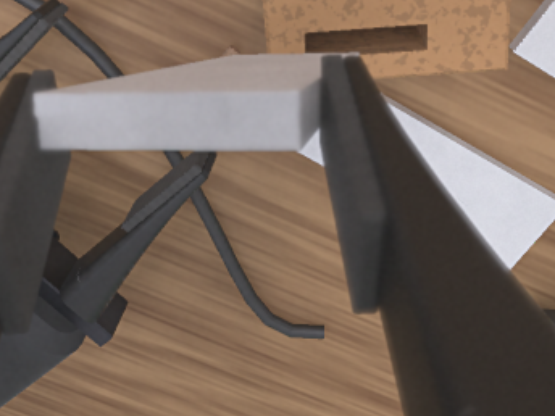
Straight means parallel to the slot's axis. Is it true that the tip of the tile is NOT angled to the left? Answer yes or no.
yes
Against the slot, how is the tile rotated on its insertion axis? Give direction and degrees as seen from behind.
Clockwise 1.8°
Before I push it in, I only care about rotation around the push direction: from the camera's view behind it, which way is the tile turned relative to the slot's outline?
Clockwise
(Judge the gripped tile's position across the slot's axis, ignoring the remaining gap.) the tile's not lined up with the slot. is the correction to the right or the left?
to the right
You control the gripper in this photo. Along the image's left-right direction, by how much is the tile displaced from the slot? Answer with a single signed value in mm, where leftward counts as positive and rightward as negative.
+16.7 mm
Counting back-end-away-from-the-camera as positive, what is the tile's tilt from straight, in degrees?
-17.6 degrees
